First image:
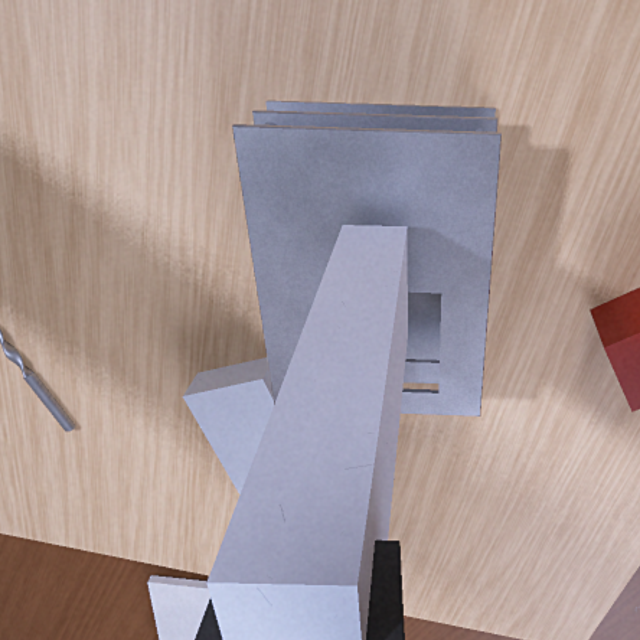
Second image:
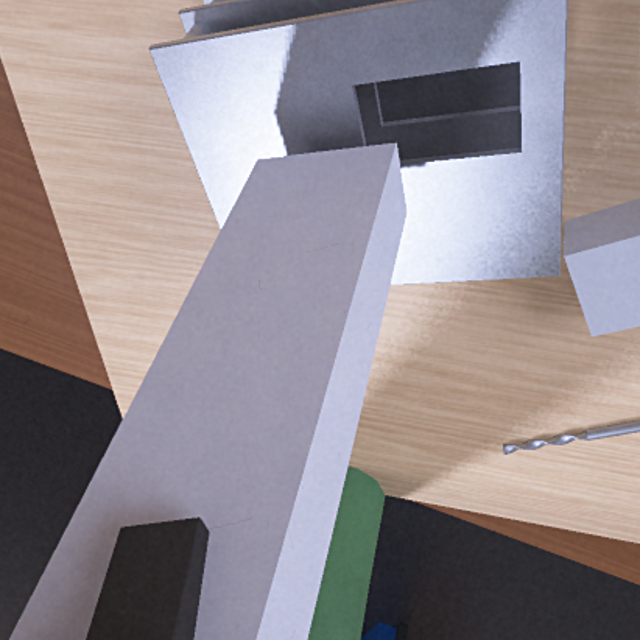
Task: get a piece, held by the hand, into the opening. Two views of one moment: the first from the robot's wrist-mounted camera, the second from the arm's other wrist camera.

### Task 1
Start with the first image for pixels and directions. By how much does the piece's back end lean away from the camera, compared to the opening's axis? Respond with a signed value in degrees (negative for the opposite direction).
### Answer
0

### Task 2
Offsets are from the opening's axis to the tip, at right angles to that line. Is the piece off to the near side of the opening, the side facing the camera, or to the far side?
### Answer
near

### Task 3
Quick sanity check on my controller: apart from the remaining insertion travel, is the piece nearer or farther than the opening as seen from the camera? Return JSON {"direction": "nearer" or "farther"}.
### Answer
{"direction": "nearer"}

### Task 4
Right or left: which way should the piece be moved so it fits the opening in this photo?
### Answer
right

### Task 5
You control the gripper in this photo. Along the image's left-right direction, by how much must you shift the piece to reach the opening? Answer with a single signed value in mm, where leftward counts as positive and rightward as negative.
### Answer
-14.8 mm

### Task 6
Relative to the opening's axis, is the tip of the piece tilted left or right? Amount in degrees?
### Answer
Left, 1 deg

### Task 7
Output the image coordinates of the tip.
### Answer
(376, 283)

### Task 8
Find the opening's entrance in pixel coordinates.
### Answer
(408, 344)

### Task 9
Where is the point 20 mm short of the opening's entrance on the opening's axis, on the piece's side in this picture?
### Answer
(404, 372)

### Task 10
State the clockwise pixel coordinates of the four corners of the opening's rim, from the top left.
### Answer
(374, 291), (441, 293), (438, 393), (378, 391)

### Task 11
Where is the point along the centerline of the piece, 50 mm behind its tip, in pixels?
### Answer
(361, 359)

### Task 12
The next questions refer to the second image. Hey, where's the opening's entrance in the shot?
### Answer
(437, 119)

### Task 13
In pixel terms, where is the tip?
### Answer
(332, 185)

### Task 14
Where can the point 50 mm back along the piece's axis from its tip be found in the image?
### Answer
(290, 302)

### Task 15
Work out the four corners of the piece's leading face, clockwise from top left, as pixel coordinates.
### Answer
(257, 159), (396, 142), (407, 212), (277, 223)

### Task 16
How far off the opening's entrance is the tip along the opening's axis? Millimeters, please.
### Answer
11.2 mm

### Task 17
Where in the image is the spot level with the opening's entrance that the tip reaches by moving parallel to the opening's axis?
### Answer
(340, 164)

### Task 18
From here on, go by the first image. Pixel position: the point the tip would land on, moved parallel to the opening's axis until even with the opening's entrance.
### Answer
(380, 270)

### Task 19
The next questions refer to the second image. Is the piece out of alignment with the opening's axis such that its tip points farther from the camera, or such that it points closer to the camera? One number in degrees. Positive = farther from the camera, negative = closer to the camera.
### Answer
1
